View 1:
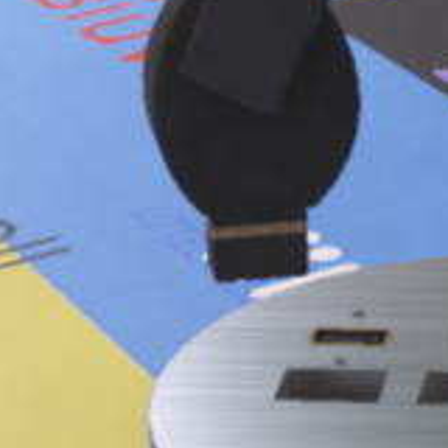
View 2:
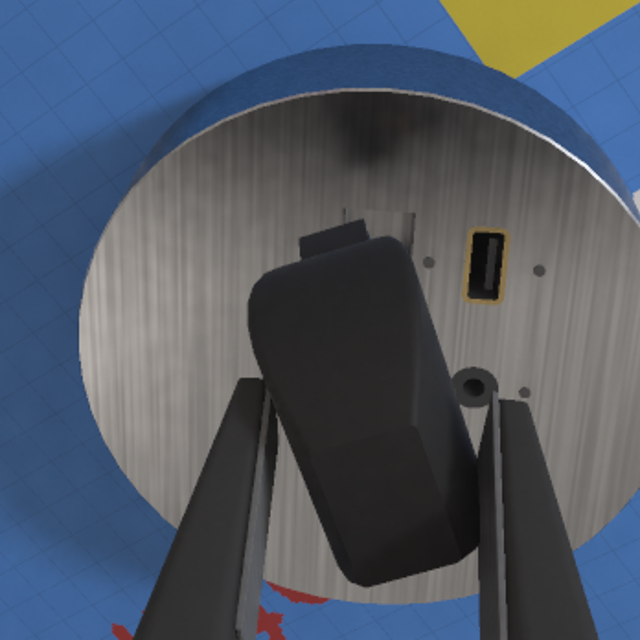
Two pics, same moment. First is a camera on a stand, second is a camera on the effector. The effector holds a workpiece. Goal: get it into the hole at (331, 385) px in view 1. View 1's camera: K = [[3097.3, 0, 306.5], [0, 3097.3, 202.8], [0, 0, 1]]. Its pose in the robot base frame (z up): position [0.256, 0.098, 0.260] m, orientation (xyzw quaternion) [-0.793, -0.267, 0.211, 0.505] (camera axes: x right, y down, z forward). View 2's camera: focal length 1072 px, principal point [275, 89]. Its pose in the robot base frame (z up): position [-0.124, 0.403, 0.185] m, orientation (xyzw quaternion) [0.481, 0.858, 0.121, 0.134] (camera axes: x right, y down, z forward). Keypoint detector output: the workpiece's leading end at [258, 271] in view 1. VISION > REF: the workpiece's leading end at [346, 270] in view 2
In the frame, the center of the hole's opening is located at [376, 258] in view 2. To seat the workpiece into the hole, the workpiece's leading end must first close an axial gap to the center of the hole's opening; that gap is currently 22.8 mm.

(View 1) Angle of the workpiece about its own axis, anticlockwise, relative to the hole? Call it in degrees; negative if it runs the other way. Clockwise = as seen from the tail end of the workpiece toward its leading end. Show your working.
Across its leading end, its midline runs from [213, 275] to [303, 268]
Matched to the hole, that would run from [214, 270] to [302, 272]
So it's rolled about 19° anticlockwise
Answer: 19
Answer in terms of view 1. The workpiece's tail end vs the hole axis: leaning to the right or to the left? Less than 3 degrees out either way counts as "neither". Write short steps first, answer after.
Leading end at [258, 271]
20 mm back along its center line: [253, 153]
If it were straight, that would be at [249, 159]
The difference has a component of 3.8 px to the right
At about 6.19 px/mm, that's 3.8 / 6.19 = 0.6 mm
Its tail end leans asin(0.6 / 20) = 2° that way, so its leading end points to the left
Answer: neither
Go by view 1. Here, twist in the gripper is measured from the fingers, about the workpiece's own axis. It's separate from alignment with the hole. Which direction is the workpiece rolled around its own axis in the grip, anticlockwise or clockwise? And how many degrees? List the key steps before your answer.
Across its leading end, its midline runs from [213, 275] to [303, 268]
Square in the fingers, that would run from [214, 270] to [302, 272]
So it's rolled about 19° anticlockwise
Answer: anticlockwise, 19 degrees
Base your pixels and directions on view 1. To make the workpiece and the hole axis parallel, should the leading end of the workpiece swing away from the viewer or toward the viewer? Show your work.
Leading end at [258, 271]
20 mm back along its center line: [253, 153]
If it were straight, that would be at [249, 159]
The difference has a component of 6.4 px away from the viewer
At about 2.39 px/mm, that's 6.4 / 2.39 = 2.7 mm
Its tail end leans asin(2.7 / 20) = 8° that way, so its leading end points toward the viewer
Answer: away
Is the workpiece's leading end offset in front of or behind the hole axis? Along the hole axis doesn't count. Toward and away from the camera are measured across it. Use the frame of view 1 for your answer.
in front
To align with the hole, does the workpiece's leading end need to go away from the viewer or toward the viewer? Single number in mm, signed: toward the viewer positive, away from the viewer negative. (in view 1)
-2.1
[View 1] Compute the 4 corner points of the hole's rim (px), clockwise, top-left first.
[286, 367], [389, 370], [378, 403], [272, 400]
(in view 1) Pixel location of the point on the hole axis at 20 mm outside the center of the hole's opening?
[324, 277]
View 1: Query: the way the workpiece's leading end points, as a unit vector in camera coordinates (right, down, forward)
[0.04, 0.96, 0.27]
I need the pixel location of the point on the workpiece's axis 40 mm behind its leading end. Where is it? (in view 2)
[377, 451]
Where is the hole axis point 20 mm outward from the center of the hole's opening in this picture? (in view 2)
[373, 322]
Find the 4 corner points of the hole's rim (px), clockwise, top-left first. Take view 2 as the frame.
[343, 208], [415, 213], [408, 306], [338, 301]
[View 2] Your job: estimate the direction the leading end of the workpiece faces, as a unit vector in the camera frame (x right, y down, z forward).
[-0.03, -0.34, 0.94]
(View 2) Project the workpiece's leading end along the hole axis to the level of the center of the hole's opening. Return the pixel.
[353, 202]
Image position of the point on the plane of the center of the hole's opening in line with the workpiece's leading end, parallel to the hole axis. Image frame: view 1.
[268, 395]
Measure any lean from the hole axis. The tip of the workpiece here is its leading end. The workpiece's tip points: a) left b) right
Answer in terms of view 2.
a
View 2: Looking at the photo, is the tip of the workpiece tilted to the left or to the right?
To the left.
